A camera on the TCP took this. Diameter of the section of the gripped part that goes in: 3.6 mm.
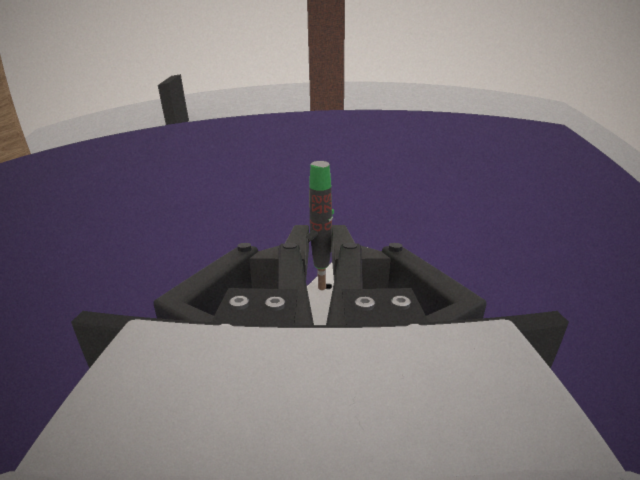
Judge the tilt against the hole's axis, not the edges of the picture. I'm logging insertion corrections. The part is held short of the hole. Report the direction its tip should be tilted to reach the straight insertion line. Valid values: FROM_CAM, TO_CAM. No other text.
FROM_CAM
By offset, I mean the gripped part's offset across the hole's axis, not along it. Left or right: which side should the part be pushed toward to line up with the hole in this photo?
right
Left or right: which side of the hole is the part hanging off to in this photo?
left
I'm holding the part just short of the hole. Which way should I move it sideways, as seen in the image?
Right.
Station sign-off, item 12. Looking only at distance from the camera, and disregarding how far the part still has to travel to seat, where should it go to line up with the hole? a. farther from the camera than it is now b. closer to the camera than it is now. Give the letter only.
a
